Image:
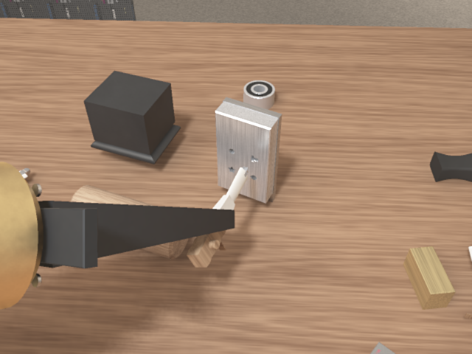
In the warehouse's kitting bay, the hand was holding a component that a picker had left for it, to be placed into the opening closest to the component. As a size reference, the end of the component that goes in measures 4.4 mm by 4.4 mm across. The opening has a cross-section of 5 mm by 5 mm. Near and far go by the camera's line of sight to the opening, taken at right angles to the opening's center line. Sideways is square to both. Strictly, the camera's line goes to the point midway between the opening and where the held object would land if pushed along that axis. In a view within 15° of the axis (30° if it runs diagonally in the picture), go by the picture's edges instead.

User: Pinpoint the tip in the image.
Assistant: (246, 168)

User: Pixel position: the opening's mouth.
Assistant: (254, 159)

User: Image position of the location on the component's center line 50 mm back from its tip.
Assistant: (217, 221)

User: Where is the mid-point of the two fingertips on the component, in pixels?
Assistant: (220, 218)

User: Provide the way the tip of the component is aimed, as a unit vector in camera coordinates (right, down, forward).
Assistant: [0.36, -0.66, 0.67]

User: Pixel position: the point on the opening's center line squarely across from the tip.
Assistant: (247, 169)

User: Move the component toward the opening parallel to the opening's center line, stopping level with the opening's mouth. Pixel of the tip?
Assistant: (253, 157)

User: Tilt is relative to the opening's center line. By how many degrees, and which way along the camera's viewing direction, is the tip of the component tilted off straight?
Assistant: 3° away from the camera

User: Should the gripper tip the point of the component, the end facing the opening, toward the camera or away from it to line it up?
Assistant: Toward the camera

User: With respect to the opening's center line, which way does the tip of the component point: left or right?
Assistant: Left

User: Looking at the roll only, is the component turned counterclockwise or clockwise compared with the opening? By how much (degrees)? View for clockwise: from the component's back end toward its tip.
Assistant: Unclear from this view: probably between 16° counterclockwise and 70° counterclockwise. I'd look again from closer, or from another side.
